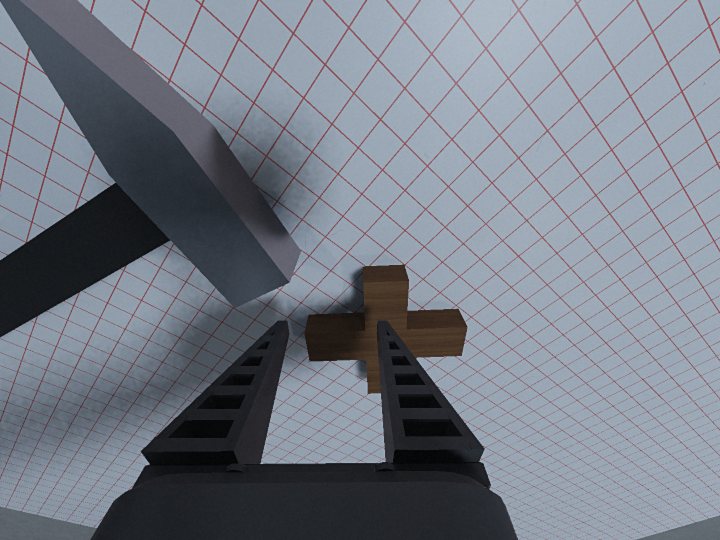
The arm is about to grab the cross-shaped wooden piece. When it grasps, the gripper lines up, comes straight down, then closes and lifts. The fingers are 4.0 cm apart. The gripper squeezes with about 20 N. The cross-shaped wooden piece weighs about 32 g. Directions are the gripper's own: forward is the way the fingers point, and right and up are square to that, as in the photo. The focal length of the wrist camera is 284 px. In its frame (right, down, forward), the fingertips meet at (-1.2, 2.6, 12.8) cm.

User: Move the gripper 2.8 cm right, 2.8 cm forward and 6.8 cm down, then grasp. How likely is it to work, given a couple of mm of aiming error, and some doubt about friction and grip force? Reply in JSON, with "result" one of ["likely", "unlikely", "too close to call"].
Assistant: {"result": "likely"}

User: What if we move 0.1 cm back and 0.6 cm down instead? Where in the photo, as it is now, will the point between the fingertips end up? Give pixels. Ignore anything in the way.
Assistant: (333, 338)

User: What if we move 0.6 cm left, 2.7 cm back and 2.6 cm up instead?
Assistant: (306, 323)

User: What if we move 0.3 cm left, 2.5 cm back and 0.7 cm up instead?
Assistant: (320, 359)

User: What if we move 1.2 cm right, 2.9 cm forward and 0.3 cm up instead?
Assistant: (358, 286)

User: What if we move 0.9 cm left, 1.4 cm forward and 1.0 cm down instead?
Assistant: (317, 323)

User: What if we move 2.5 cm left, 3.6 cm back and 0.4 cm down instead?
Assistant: (253, 406)

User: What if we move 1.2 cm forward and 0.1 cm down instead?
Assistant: (334, 312)
